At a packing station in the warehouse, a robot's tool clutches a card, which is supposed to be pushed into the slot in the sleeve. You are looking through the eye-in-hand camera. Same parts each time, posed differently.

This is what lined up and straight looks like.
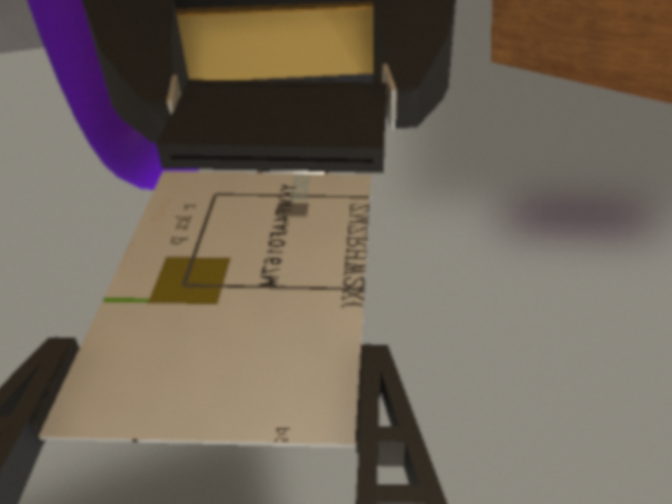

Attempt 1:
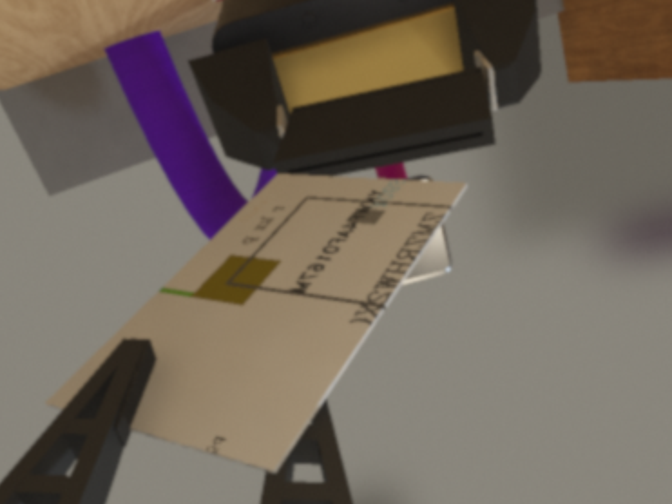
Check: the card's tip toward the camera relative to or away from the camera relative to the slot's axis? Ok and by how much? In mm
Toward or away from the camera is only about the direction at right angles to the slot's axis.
toward, 1 mm

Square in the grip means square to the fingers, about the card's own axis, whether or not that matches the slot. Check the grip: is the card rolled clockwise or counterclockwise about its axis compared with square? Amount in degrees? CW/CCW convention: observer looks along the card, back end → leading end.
counterclockwise, 14°

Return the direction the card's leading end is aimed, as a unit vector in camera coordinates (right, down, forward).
[0.43, -0.67, 0.60]

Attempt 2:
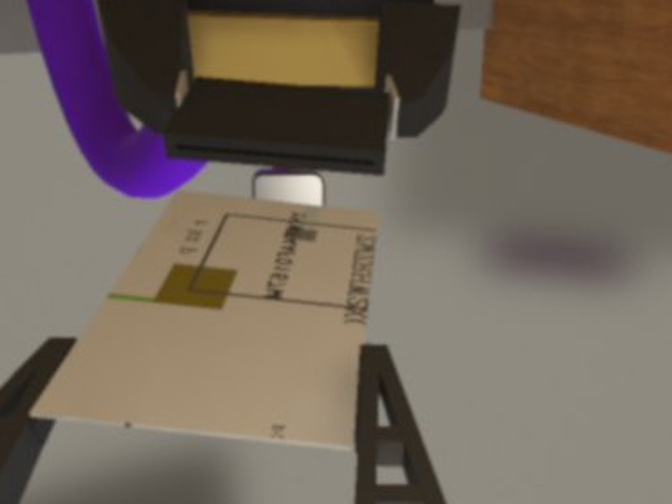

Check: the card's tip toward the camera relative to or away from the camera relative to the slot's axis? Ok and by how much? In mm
away, 6 mm

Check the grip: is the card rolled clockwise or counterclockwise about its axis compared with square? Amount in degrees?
clockwise, 5°

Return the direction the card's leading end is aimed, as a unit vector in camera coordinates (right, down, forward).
[0.06, -0.62, 0.78]

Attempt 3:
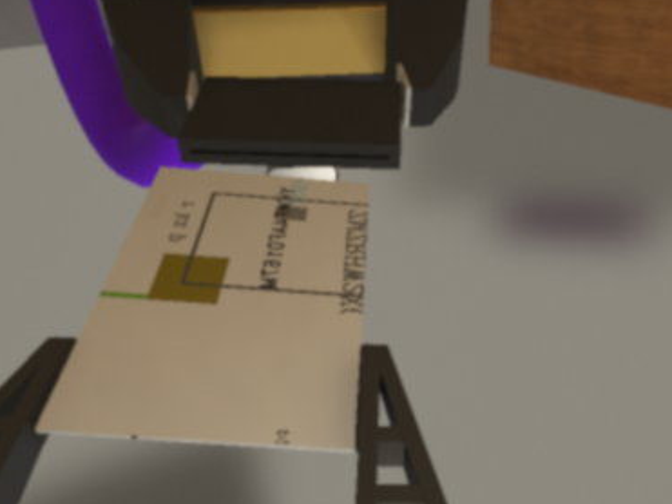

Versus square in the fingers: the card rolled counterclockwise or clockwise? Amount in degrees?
clockwise, 4°

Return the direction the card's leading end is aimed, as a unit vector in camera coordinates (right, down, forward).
[0.02, -0.71, 0.70]

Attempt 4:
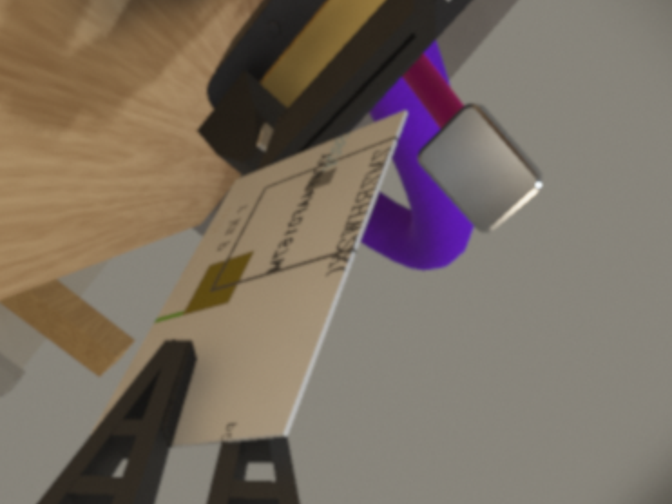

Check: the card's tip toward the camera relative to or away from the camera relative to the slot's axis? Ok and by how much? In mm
away, 7 mm

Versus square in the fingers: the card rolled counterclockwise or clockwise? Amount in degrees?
counterclockwise, 32°

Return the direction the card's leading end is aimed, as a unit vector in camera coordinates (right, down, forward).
[0.24, -0.78, 0.58]
